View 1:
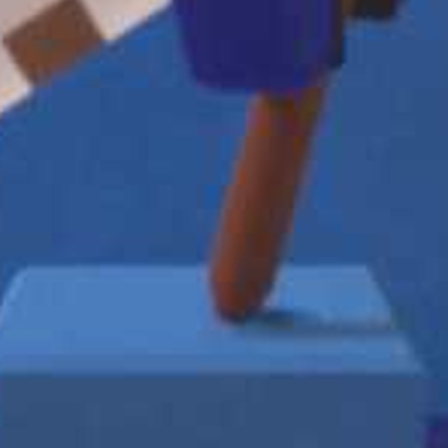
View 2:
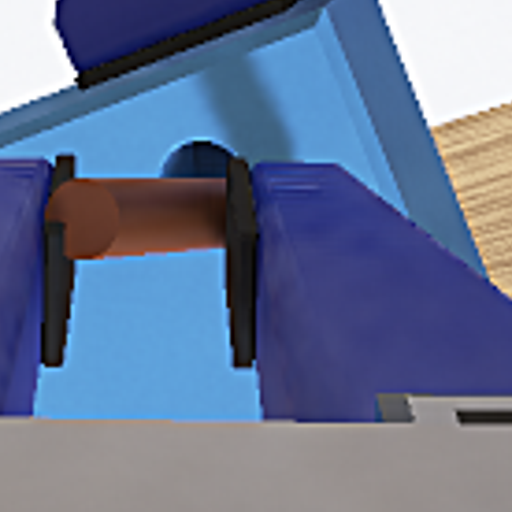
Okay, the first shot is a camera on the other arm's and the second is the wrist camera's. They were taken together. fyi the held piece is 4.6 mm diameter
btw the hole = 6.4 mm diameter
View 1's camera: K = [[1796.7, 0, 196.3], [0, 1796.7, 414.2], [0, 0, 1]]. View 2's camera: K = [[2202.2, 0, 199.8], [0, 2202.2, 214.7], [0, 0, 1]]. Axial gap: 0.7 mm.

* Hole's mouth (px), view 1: [281, 314]
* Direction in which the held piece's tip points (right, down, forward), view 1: [-0.25, 0.94, 0.21]
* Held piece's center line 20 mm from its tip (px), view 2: [188, 214]
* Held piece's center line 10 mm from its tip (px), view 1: [268, 178]

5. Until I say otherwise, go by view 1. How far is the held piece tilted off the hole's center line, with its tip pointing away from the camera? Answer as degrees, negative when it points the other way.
-3.2

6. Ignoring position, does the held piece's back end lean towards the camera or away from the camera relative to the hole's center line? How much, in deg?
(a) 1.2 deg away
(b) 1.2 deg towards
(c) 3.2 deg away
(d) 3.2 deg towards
c
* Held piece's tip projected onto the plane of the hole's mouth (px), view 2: [291, 207]
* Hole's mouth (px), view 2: [202, 184]
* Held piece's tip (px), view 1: [229, 321]
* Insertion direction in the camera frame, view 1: [0.00, 0.97, 0.26]
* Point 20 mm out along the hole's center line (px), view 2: [131, 256]
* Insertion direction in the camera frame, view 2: [0.22, -0.24, 0.94]
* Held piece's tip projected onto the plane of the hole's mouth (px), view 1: [229, 331]
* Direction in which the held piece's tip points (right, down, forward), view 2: [0.35, -0.02, 0.93]
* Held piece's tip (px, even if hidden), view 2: [289, 210]

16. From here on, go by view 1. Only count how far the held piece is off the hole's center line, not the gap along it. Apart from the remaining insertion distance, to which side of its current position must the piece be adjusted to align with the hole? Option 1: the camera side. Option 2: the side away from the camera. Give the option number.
2

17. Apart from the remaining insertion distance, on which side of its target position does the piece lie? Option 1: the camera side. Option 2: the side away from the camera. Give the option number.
1

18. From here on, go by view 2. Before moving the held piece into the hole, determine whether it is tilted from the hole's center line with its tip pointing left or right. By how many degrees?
8.1 deg right

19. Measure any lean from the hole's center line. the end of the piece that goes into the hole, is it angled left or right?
right
